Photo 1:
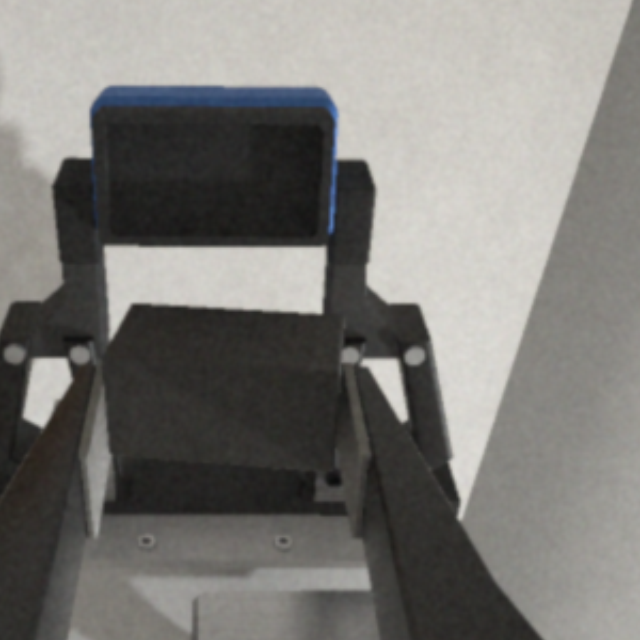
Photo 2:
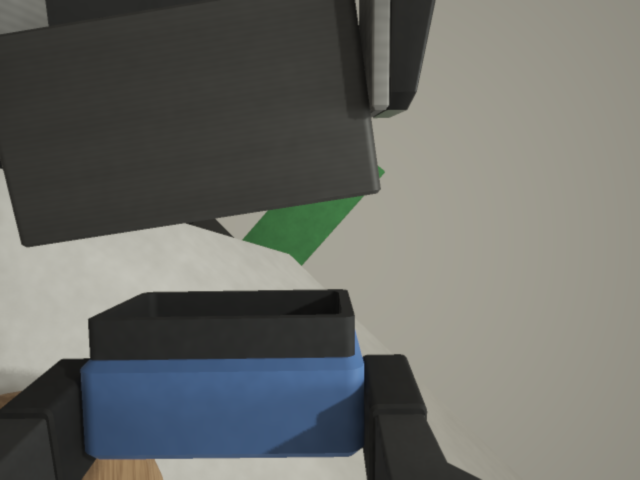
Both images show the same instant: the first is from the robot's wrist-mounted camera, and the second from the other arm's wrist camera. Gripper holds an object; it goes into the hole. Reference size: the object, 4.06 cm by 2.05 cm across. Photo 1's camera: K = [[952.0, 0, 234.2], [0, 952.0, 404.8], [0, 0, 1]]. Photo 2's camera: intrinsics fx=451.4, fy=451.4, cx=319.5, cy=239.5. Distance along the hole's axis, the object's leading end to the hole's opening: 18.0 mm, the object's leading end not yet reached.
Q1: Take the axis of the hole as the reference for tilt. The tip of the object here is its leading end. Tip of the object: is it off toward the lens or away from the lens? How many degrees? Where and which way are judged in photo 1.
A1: Toward the lens, 4°
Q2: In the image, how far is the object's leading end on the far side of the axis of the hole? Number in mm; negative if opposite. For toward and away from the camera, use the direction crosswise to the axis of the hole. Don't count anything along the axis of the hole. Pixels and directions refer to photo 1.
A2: 29.2
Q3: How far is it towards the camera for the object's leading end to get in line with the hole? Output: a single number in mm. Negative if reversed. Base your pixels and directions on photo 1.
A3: 29.2
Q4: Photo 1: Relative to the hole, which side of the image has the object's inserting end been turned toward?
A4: Right
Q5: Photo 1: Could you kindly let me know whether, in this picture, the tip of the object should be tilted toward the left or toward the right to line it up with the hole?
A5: The tip should be tilted toward the left.
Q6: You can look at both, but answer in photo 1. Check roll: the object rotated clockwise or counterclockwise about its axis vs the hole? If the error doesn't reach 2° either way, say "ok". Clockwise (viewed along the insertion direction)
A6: ok
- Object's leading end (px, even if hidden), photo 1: [235, 356]
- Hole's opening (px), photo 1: [213, 182]
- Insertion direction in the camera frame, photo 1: [-0.01, -0.45, 0.89]
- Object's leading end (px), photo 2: [219, 214]
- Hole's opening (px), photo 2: [234, 302]
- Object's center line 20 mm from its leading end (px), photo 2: [190, 57]
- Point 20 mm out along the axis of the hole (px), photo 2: [231, 201]
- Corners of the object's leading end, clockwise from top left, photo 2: [23, 248], [107, 228], [362, 189], [378, 193]
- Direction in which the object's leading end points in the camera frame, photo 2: [0.15, 0.98, 0.13]
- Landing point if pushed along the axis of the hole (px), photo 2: [223, 348]
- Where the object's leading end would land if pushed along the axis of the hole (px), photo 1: [235, 321]
